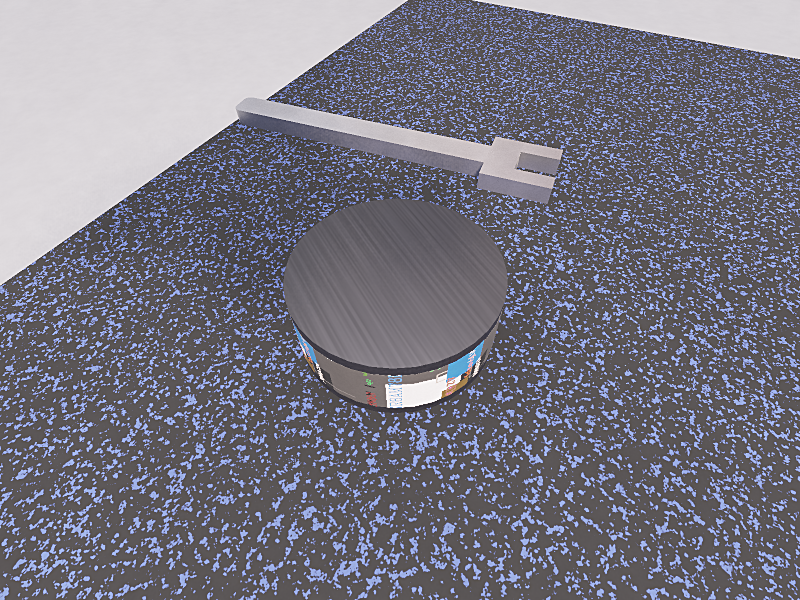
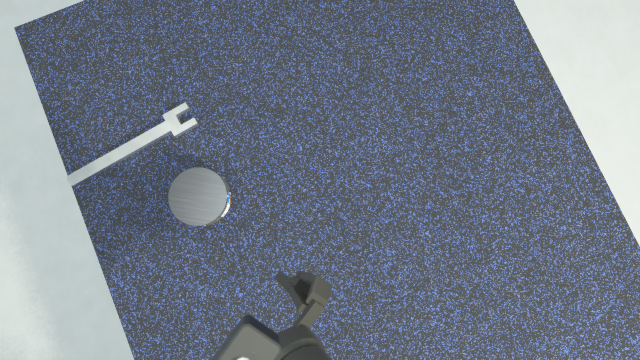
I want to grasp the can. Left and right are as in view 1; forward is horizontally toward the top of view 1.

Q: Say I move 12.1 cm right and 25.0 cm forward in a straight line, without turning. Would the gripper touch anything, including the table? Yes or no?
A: No
